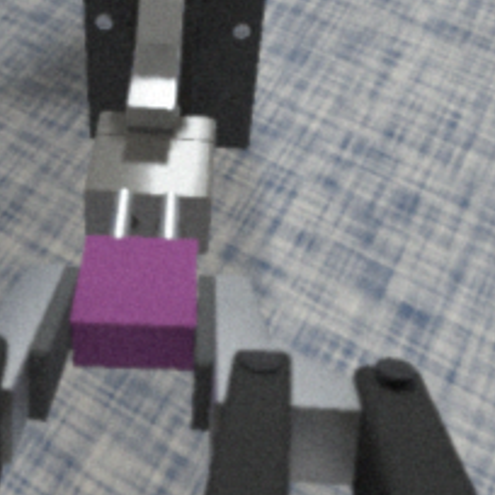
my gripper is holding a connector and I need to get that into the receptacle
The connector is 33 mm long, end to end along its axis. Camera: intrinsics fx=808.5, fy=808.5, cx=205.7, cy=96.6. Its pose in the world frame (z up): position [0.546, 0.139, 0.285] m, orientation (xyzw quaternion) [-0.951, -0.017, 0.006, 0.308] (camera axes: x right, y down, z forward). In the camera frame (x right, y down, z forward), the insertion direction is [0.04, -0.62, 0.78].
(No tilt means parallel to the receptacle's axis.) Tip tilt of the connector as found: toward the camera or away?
As found, the tip is tilted 7° away from the camera.
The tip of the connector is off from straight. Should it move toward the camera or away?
toward
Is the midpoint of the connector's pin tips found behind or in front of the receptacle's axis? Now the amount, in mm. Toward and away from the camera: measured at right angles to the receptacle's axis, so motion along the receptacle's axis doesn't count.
In front, 16.0 mm
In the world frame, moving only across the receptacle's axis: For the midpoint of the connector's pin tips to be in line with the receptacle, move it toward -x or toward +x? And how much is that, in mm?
-x, 1.4 mm
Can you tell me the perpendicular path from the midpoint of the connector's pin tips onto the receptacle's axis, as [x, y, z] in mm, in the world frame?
[-1.4, -4.3, -15.4]
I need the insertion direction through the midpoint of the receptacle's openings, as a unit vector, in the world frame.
[0.00, 0.96, -0.27]
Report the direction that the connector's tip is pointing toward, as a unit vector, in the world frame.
[-0.04, 0.92, -0.38]
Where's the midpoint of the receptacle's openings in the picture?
(147, 224)
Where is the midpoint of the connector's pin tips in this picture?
(147, 197)
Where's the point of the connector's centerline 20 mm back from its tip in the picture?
(139, 280)
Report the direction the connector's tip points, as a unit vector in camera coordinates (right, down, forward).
[0.00, -0.52, 0.85]
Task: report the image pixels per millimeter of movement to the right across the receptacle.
5.2
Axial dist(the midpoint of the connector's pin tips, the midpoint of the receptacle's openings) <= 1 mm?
No
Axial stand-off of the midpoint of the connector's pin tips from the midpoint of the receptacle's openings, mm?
8.4 mm
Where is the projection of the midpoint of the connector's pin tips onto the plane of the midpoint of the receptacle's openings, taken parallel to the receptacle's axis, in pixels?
(151, 164)
